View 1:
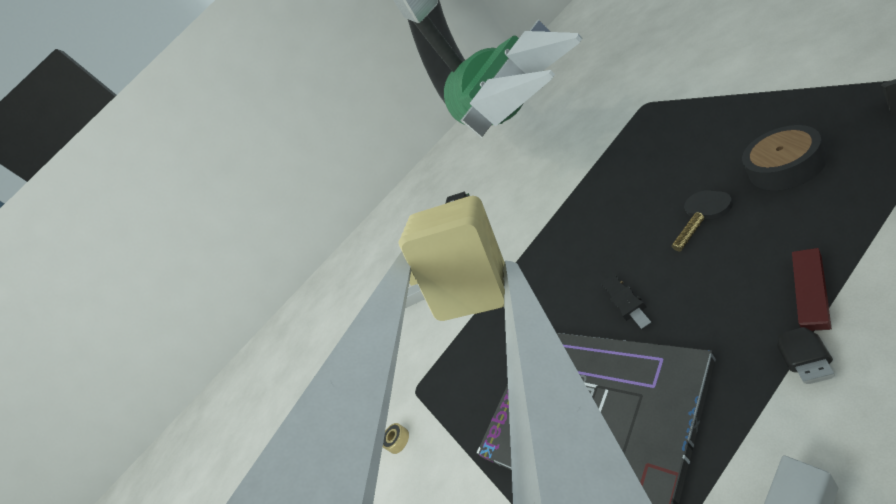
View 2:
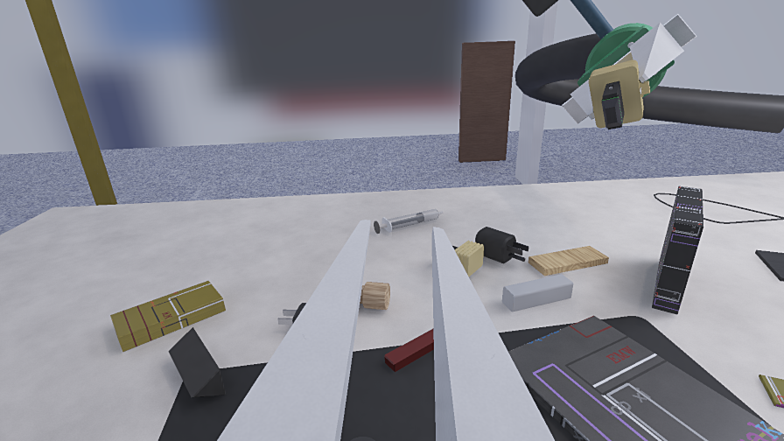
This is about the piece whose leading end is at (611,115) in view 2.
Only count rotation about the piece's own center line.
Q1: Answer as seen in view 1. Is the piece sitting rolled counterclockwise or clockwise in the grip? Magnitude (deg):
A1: Counterclockwise, 27.1 degrees
